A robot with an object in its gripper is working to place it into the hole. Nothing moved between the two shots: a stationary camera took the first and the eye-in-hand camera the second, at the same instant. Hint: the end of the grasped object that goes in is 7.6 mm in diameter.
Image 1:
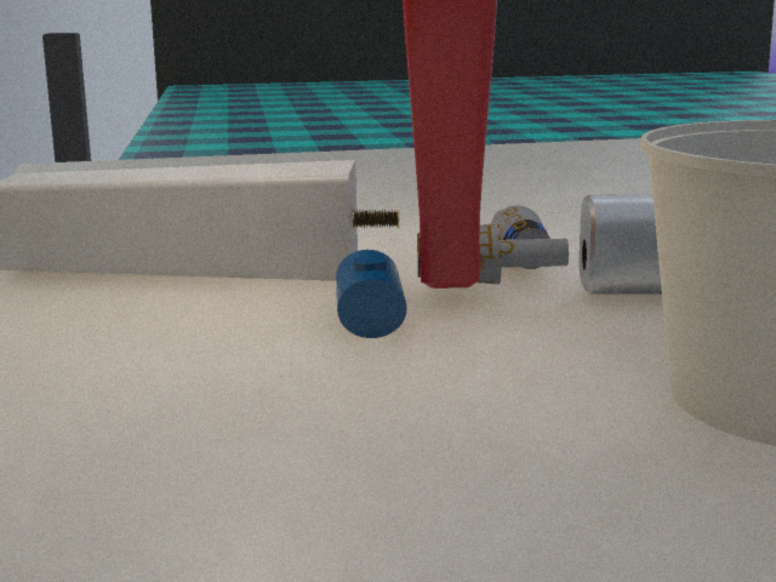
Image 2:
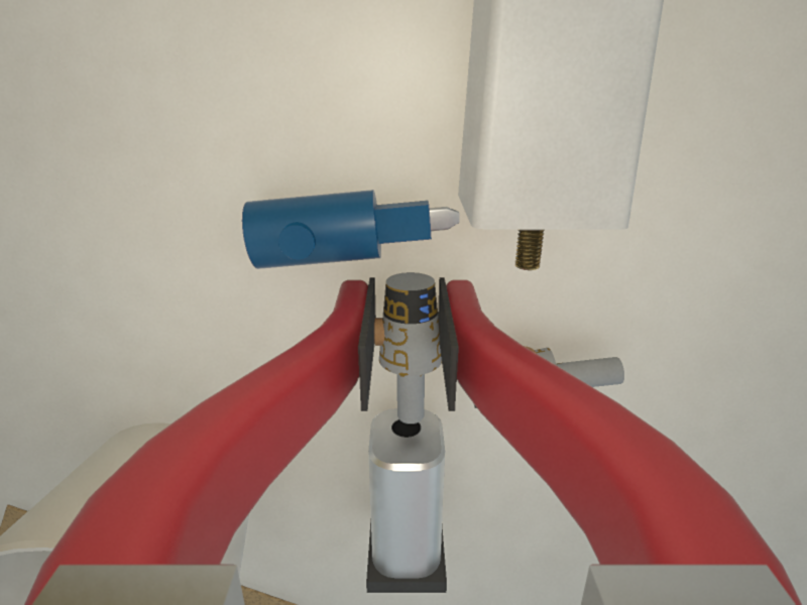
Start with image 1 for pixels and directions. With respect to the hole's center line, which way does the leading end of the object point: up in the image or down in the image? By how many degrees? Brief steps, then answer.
Leading end at (567, 252)
30 mm back along its center line: (456, 254)
If it were straight, that would be at (456, 252)
The difference has a component of 1.8 px down in the image
At about 3.66 px/mm, that's 1.8 / 3.66 = 0.5 mm
Its tail end leans asin(0.5 / 30) = 1° that way, so its leading end points up in the image
Answer: 1 degree up

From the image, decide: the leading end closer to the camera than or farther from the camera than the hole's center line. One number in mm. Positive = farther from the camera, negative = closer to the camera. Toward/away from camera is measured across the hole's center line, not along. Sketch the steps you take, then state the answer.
Image 1: leading end at (567, 252), hole at (584, 254)
Image 2: leading end at (410, 415), hole at (406, 427)
Let g be the gap along the axis, d the offset away from image 1's camera, and s the offset downward in image 1
s ≈ -0.7 mm
In image 1 it looks 4.6 mm out along the axis: 0.99 g + 0.15 d = 4.6
In image 2 it looks 1.3 mm across the axis (right is positive): 0.97 d - 0.25 s = 1.3
Solving: g = 4.5 mm, d = 1.2 mm
Answer: 1.2
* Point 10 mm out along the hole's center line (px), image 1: (547, 254)
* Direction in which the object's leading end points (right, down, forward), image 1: [1.00, -0.02, -0.03]
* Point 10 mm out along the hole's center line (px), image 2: (406, 398)
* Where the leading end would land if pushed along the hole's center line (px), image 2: (410, 428)
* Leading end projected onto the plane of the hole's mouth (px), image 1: (583, 252)
